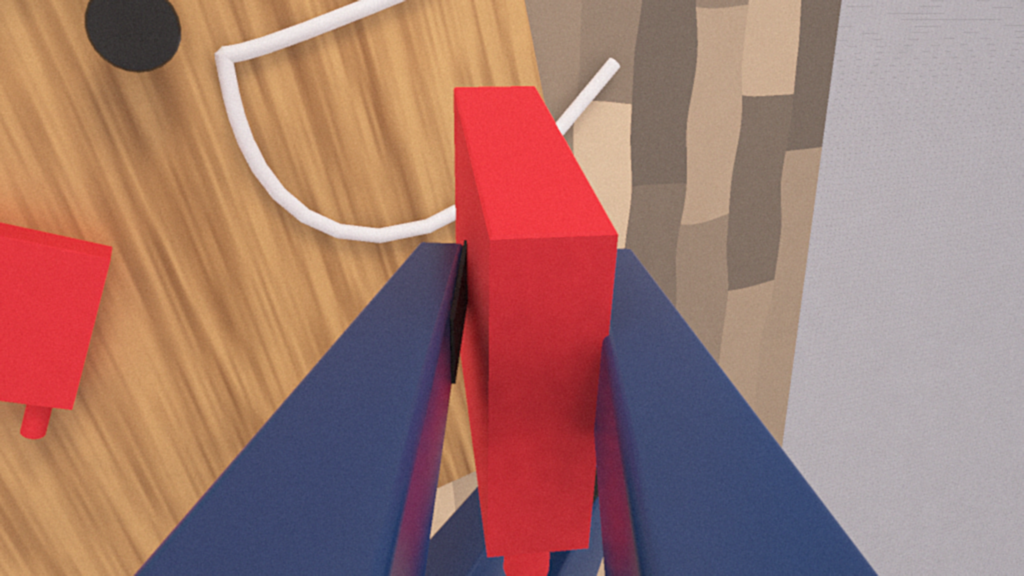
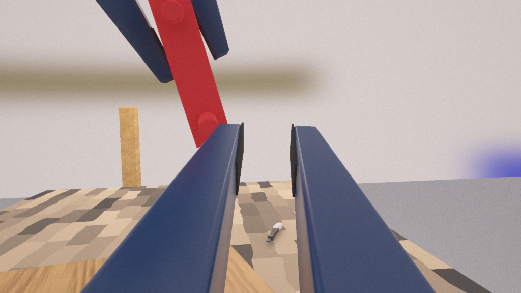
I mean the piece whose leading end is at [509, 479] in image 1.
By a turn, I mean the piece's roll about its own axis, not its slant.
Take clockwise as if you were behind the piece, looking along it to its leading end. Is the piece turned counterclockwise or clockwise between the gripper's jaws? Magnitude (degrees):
Counterclockwise, 9°
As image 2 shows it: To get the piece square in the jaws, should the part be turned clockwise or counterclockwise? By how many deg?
Counterclockwise, 9°
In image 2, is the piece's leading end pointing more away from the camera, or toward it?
Toward
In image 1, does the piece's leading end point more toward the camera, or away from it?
Away
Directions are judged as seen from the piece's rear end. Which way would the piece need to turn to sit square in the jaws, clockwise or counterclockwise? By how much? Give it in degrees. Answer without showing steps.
Clockwise, 9°
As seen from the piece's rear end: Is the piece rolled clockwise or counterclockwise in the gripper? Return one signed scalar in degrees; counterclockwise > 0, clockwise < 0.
9
